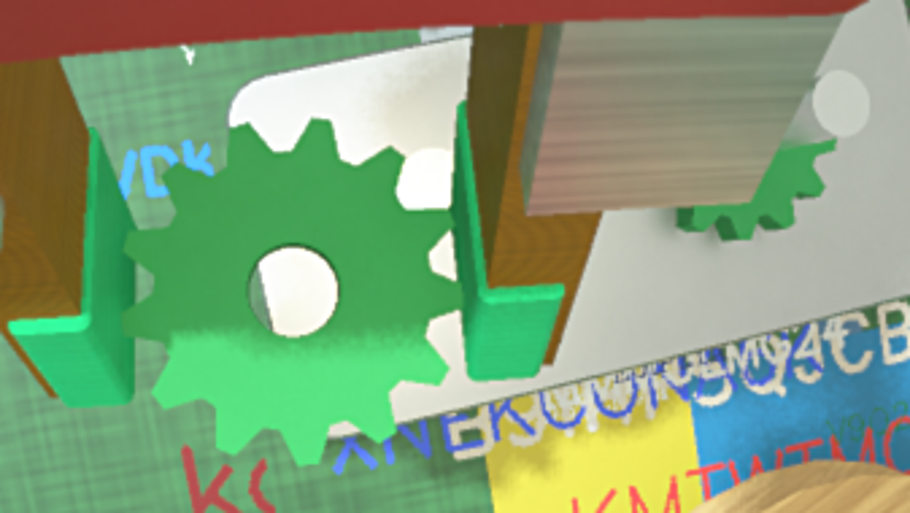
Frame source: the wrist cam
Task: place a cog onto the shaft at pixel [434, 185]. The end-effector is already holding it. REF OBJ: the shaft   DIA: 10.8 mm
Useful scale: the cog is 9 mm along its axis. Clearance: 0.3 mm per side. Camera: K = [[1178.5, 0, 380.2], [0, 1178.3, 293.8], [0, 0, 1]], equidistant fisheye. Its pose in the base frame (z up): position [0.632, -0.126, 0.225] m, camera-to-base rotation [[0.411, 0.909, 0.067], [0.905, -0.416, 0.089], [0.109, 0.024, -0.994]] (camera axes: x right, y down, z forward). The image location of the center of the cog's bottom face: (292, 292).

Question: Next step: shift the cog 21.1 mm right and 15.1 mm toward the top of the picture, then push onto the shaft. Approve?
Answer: Not yet. Tilt the cog's back end 3° toward the bottom of the picture, pivoting on its leading end. Then make that move, and guide it straight on.
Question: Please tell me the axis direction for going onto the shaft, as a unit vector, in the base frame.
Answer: [0.00, 0.00, -1.00]
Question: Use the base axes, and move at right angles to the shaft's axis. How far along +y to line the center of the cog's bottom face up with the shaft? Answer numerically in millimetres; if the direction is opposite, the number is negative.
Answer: 25.5
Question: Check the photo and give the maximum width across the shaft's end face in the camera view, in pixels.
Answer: 74 px
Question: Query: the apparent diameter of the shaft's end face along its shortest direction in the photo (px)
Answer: 72 px
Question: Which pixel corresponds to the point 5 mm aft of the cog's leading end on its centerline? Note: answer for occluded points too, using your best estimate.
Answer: (293, 291)
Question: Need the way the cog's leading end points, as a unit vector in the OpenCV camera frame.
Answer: [-0.08, 0.03, 1.00]
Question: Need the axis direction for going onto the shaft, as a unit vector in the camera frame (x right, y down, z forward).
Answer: [-0.11, -0.02, 0.99]
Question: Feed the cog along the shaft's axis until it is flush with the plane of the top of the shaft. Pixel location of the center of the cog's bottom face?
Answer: (288, 289)
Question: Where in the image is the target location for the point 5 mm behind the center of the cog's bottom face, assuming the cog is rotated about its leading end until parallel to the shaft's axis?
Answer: (294, 293)
